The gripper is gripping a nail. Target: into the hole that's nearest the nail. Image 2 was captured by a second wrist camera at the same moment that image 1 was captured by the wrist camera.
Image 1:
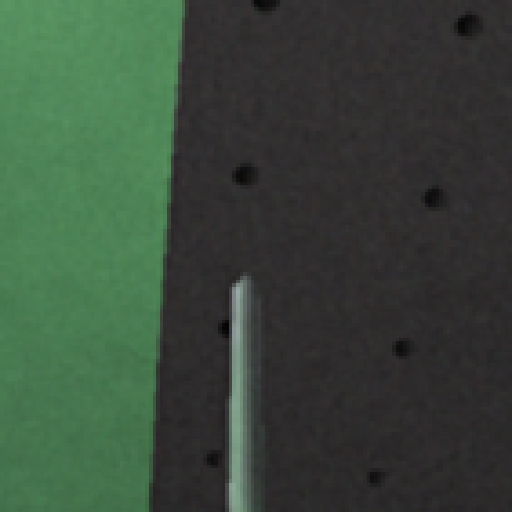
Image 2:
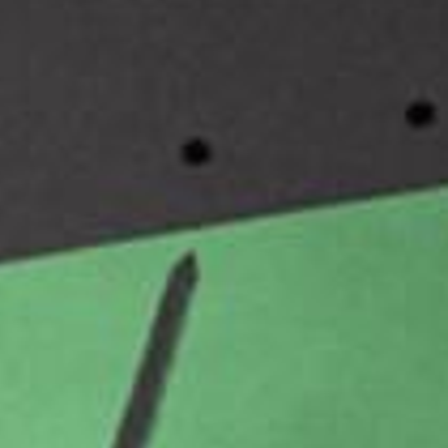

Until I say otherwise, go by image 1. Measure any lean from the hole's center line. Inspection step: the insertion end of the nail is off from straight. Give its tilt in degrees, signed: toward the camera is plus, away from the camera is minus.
-8°

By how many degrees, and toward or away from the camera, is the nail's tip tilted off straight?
8 degrees, away from the camera.
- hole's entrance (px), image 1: (246, 175)
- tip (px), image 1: (247, 275)
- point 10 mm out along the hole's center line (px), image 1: (241, 209)
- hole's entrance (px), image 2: (196, 152)
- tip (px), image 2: (192, 251)
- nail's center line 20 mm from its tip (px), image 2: (161, 349)
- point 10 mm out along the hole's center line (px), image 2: (195, 191)
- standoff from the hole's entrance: 27.1 mm
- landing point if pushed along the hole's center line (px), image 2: (194, 139)
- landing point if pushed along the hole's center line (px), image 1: (258, 178)
